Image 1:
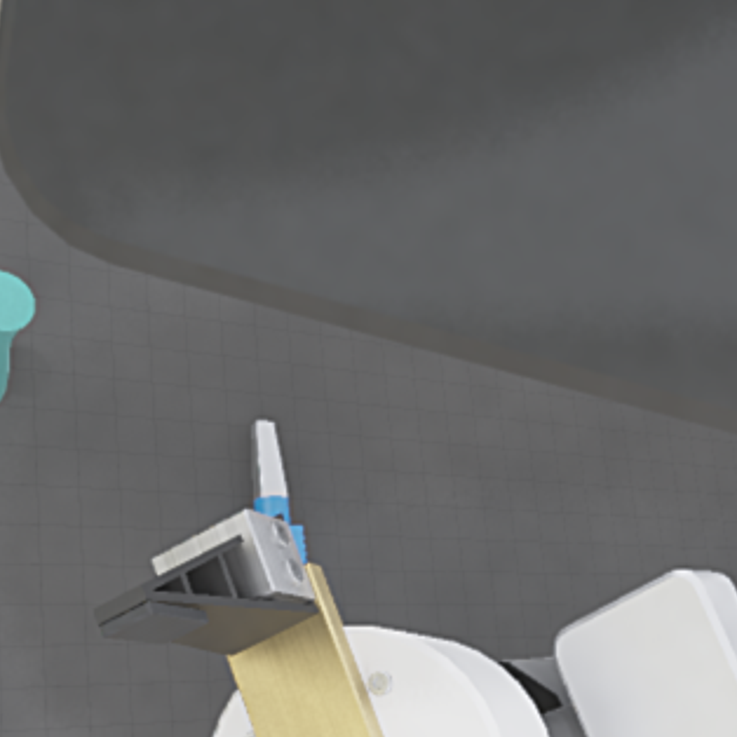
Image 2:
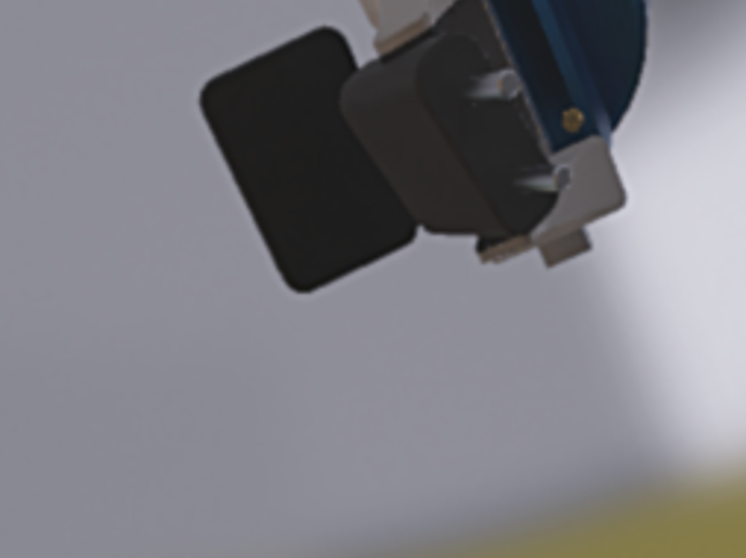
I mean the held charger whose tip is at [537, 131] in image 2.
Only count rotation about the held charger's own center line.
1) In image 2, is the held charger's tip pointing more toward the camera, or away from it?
Toward

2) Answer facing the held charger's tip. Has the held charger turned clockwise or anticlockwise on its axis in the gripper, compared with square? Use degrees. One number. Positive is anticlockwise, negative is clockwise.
+8

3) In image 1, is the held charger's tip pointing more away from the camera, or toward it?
Away
